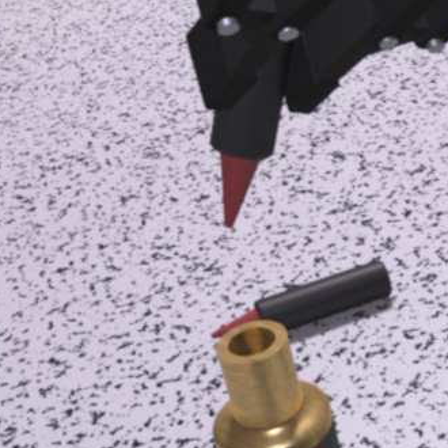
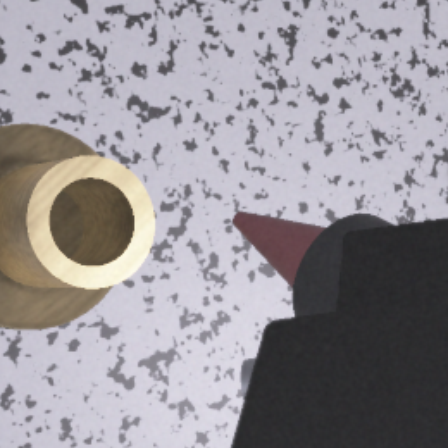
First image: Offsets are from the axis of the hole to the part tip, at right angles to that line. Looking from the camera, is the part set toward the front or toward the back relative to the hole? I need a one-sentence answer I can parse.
It is set toward the back.
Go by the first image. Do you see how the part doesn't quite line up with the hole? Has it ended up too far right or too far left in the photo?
It's ended up too far right.
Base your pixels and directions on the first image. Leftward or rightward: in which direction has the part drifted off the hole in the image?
Rightward
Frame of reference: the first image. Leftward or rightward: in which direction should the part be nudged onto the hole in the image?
Leftward
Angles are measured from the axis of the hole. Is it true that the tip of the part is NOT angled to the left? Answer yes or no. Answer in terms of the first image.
no
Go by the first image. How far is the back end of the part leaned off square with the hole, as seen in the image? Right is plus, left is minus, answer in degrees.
22°
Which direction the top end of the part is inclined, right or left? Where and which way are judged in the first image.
It is inclined to the right.
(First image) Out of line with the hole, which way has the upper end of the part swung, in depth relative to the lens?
Away from the lens
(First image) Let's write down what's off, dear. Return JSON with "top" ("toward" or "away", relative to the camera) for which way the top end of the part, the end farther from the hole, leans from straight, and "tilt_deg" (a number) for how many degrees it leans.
{"top": "away", "tilt_deg": 8}
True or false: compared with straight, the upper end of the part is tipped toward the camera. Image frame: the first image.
False
